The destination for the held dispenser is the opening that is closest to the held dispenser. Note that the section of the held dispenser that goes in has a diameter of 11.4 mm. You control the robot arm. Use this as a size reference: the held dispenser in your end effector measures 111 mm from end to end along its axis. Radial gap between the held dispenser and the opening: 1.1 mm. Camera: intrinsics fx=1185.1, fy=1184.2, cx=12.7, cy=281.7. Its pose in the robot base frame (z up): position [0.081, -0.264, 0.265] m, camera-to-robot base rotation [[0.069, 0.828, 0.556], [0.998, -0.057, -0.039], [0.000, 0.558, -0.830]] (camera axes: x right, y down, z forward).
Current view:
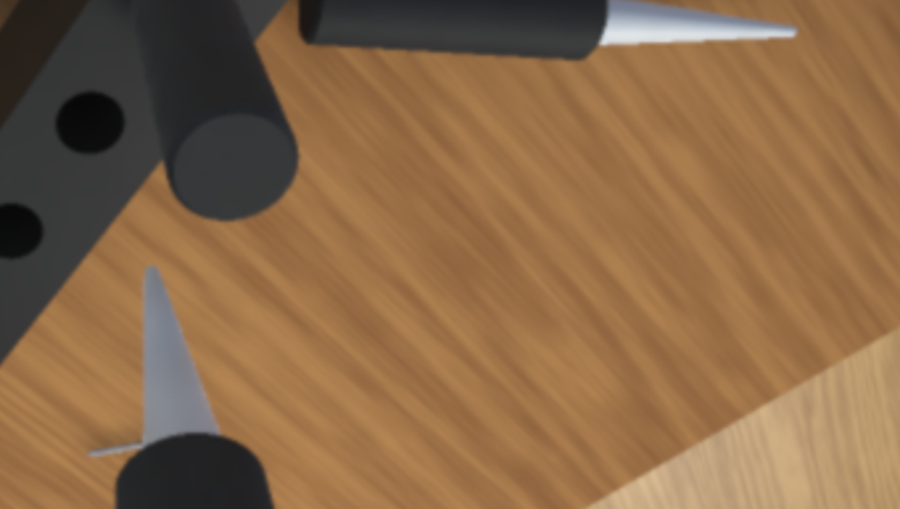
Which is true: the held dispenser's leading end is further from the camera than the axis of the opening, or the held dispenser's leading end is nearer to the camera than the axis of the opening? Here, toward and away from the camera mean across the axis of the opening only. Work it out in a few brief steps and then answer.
Leading end at (151, 272), opening at (90, 123)
Gap along the axis ≈ 56.3 mm
Pushed straight in, it lands at (123, 113)
Its miss has a component of 4.8 px nearer to the camera
Scale that way ≈ 4.62 px/mm
Offset = 4.8 / 4.62 = 1.0 mm
=> Nearer
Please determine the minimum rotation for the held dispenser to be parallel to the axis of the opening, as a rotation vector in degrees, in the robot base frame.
[0, 0, 0]
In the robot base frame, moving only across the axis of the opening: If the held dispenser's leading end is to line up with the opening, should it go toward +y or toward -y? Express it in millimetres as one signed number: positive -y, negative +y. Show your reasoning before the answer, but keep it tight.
Move to the right ≈ -6.8 mm, along [-0.11, 0.99, 0.00]
Move further from the camera ≈ 1.0 mm, along [0.99, 0.11, 0.00]
y: -6.8 × 0.99 + 1.0 × 0.11 = -6.6 mm
=> 6.6
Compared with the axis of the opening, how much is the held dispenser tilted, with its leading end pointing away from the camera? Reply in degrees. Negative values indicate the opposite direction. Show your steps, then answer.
Leading end at (151, 272)
50 mm back along its center line: (192, 500)
If it were straight, that would be at (192, 500)
The difference has a component of 0.0 px further from the camera
At about 5.99 px/mm, that's 0.0 / 5.99 = 0.0 mm
Its rear end leans asin(0.0 / 50) = 0° that way
=> 0
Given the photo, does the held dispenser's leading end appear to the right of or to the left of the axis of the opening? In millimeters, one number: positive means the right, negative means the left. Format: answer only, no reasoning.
6.8
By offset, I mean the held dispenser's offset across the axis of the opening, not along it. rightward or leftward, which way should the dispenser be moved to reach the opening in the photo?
leftward
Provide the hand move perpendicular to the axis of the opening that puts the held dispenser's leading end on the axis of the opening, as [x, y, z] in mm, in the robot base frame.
[1.8, -6.6, 0.0]
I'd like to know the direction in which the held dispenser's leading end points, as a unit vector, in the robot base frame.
[0.00, 0.00, -1.00]
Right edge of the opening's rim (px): (124, 117)
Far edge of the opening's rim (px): (95, 154)
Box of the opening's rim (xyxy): [55, 91, 125, 154]
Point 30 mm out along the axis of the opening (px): (99, 199)
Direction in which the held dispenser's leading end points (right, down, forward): [0.00, -0.56, 0.83]
